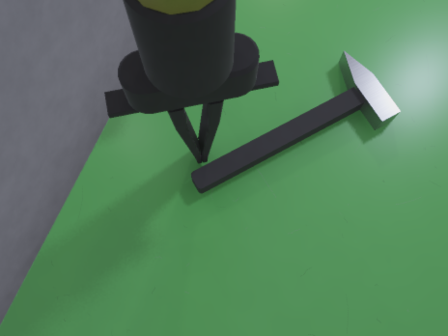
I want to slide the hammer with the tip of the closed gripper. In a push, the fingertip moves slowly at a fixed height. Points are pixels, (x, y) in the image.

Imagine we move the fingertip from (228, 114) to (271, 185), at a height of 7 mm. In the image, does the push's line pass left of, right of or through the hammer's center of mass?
Left of it

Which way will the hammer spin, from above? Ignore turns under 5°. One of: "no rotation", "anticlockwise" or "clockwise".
anticlockwise
